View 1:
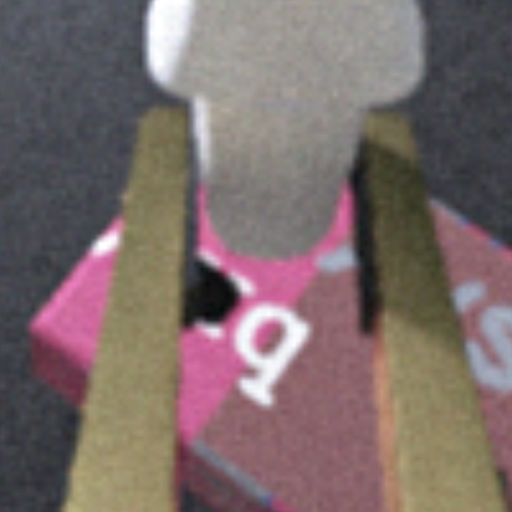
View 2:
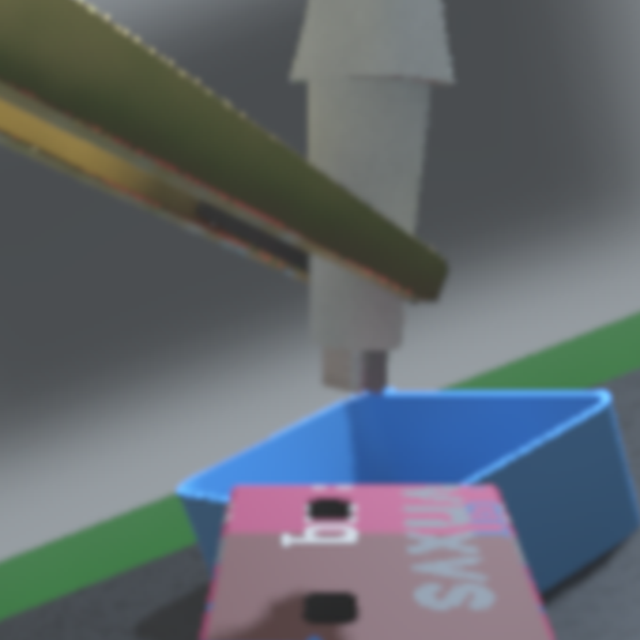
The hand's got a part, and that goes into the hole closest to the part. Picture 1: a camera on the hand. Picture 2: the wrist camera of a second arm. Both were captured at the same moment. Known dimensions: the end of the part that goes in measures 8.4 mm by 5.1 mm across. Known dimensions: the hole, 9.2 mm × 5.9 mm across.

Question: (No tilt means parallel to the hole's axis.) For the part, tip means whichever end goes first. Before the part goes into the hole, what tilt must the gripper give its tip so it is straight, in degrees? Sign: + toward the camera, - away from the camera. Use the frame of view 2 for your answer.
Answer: -6°

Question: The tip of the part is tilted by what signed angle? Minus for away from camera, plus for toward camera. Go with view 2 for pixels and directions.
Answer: +6°

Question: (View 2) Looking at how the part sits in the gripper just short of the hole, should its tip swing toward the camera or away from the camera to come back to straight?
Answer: Its tip should swing 6° away from the camera.

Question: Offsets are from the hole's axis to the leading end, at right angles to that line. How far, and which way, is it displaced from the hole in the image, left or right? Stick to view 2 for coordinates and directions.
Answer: 2.8 mm right

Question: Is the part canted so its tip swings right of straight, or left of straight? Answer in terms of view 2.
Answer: Left

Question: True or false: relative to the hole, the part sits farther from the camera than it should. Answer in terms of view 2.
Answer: False

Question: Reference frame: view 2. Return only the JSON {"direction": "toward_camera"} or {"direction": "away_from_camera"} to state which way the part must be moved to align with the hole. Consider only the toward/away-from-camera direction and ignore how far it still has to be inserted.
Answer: {"direction": "away_from_camera"}

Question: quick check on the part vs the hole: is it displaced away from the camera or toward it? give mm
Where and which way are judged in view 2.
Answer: toward the camera, 4.9 mm
